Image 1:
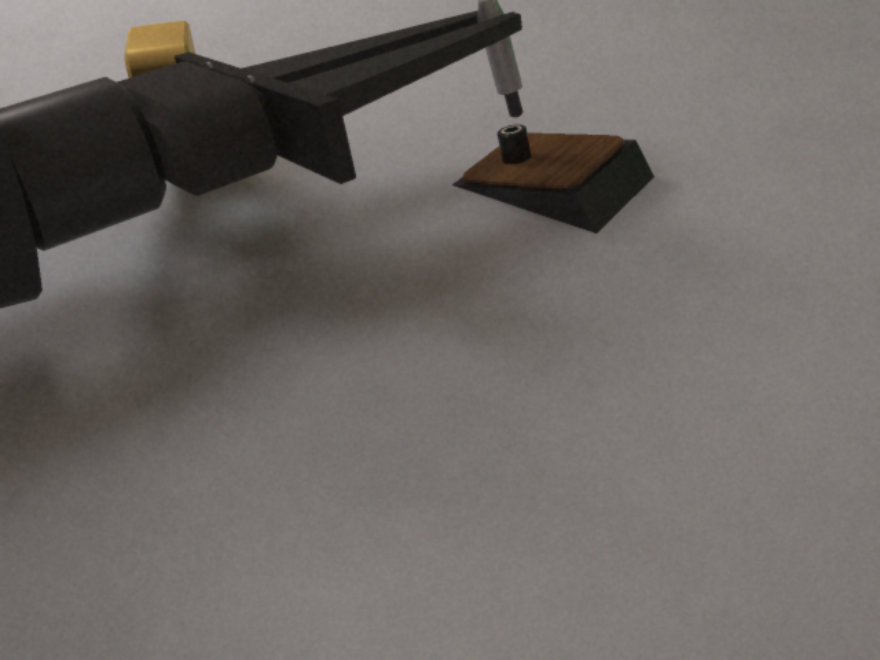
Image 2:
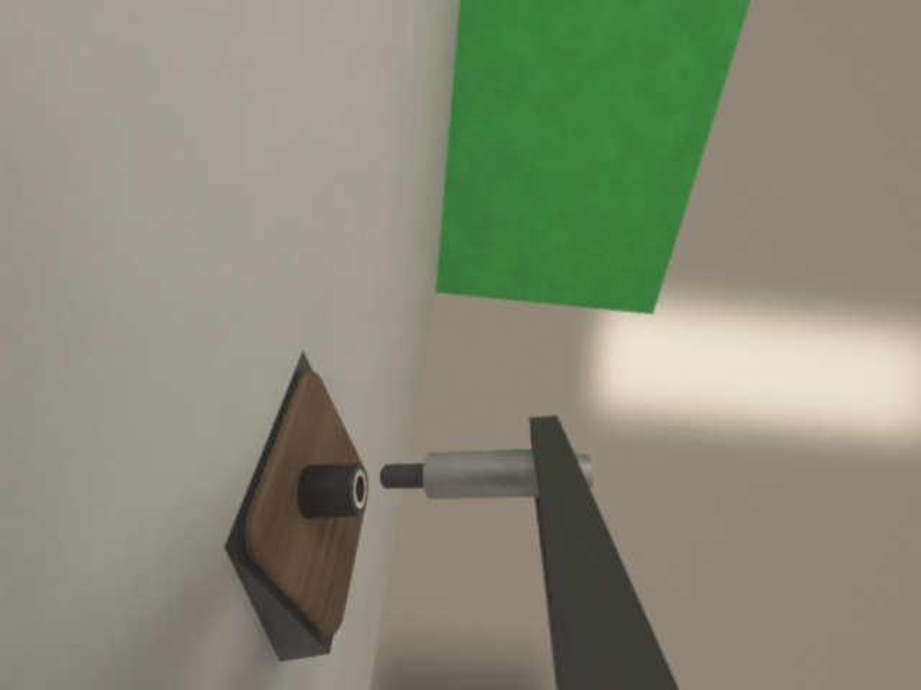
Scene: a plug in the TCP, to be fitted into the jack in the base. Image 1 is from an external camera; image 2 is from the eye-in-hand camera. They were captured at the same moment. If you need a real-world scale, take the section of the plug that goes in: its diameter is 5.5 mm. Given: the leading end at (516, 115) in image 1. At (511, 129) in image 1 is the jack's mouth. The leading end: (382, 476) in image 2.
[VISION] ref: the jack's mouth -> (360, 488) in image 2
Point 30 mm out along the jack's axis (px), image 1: (497, 54)
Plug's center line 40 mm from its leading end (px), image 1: (490, 14)
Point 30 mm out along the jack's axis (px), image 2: (494, 482)
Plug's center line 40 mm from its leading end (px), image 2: (561, 471)
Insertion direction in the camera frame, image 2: [-0.99, 0.08, 0.13]
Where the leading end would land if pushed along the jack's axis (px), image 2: (364, 477)
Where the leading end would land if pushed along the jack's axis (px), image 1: (518, 126)

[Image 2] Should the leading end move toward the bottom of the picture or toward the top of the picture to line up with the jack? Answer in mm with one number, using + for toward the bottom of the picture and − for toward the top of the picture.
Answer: 2.4

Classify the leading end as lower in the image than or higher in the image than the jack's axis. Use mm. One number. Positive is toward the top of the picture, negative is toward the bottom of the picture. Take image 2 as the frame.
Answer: 2.4

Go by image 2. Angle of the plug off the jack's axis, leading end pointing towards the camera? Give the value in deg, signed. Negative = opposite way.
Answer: -4

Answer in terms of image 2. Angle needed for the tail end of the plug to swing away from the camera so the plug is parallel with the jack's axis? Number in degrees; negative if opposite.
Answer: 4

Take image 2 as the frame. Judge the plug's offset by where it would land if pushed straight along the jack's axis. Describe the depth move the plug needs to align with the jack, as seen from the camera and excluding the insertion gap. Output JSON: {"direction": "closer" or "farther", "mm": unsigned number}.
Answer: {"direction": "closer", "mm": 3.0}

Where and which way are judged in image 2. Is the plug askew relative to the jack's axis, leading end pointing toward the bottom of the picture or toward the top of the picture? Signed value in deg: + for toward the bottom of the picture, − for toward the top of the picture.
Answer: -1

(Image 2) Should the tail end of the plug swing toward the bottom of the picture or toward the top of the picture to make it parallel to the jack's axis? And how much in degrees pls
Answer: Up, 1°

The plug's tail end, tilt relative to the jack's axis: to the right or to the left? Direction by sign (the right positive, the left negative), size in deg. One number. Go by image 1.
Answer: -4

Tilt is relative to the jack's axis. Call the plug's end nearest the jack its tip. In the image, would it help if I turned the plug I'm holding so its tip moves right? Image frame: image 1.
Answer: No
